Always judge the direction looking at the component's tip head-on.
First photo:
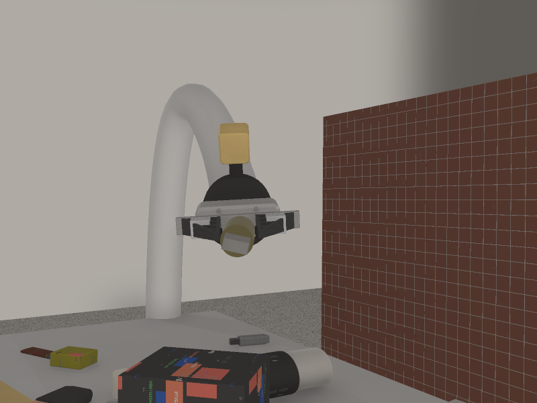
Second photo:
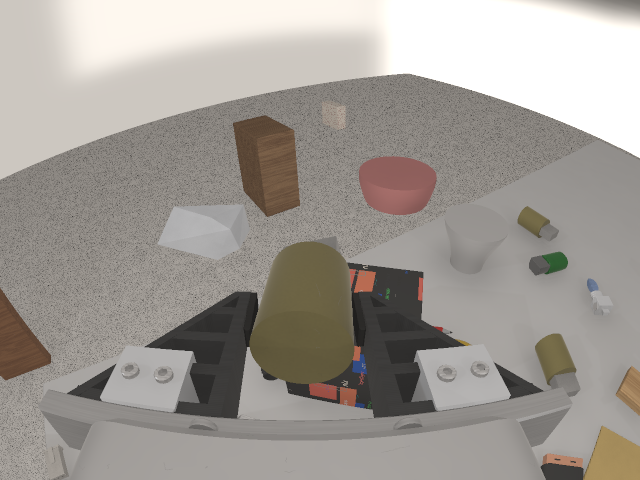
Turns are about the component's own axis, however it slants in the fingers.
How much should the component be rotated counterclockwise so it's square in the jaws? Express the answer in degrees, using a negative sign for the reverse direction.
15
